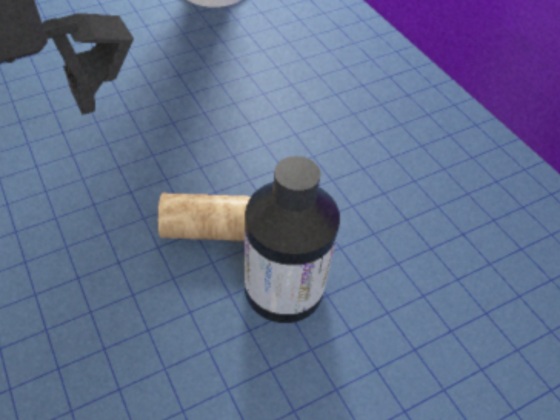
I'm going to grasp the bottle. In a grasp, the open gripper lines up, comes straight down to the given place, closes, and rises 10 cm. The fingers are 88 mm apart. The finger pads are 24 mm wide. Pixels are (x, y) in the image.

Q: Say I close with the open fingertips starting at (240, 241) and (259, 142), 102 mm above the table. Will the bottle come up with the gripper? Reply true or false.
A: false
